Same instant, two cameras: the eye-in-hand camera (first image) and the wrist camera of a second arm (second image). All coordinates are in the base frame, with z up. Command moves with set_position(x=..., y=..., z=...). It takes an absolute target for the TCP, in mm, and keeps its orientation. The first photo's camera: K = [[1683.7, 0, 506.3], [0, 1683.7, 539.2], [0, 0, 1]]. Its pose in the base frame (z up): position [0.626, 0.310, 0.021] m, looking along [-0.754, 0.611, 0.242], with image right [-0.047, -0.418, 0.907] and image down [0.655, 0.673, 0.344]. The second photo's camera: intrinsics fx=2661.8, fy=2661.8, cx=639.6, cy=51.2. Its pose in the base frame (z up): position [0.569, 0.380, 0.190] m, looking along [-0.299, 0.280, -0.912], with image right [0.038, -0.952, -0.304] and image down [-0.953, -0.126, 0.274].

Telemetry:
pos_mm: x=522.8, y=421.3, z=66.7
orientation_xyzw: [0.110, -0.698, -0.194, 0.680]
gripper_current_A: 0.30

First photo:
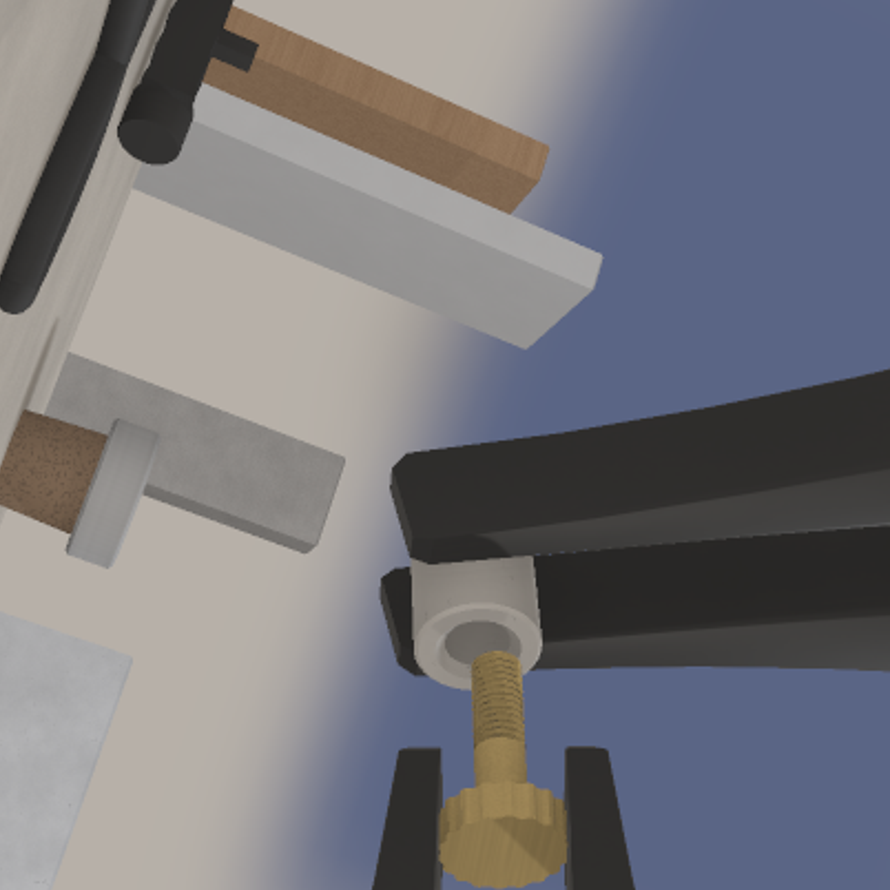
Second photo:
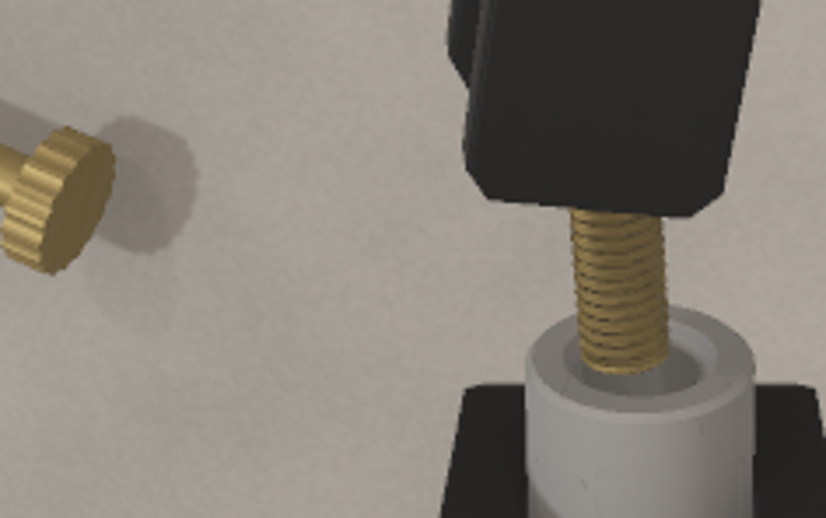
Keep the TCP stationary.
set_position(x=522.8, y=421.3, z=66.7)
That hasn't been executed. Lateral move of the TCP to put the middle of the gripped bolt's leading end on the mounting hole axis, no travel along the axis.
set_position(x=523.0, y=421.1, z=64.8)
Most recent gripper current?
0.30 A
